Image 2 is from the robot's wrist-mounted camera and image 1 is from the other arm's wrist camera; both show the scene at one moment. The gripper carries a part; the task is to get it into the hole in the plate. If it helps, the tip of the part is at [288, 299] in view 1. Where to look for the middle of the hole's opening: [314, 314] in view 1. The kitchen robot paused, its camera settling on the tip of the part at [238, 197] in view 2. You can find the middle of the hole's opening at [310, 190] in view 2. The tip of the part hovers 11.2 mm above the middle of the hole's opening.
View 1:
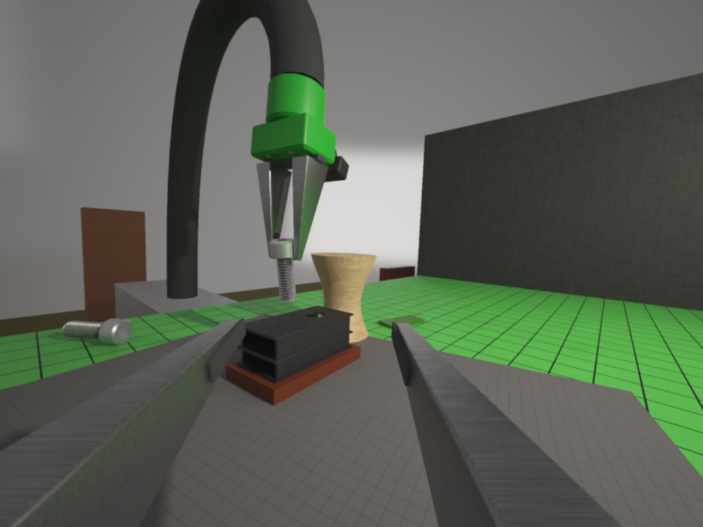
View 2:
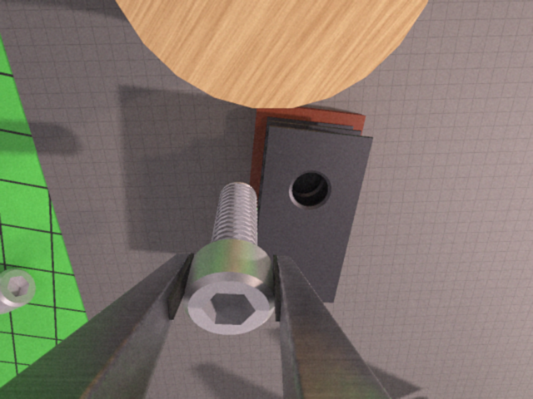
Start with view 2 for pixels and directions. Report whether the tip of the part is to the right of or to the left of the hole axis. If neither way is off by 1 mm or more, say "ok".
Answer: Left
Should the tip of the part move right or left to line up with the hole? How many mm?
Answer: Right, 40.1 mm
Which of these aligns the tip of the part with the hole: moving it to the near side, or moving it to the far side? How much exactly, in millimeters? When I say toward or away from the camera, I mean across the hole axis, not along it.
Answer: Far side, 6.2 mm
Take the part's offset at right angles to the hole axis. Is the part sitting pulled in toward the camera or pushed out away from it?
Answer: Pulled in toward the camera, 6.2 mm.
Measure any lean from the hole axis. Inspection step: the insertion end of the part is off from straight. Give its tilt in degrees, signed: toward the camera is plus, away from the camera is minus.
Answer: 10°
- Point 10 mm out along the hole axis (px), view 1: [315, 305]
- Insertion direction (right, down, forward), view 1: [-0.04, 1.00, 0.09]
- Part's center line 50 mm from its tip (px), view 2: [232, 263]
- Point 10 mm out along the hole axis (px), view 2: [313, 197]
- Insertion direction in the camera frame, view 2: [-0.03, -0.37, 0.93]
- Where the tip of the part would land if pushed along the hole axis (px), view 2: [239, 189]
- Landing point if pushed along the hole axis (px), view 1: [288, 308]
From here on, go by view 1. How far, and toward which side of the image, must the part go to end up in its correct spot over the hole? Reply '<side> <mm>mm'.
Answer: right 30.9mm
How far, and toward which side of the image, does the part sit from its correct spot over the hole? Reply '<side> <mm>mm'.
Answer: left 30.9mm
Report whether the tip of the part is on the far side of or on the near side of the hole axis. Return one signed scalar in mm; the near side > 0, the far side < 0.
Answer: -26.3
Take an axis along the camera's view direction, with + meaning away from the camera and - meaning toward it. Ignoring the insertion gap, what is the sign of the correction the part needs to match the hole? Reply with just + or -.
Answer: -
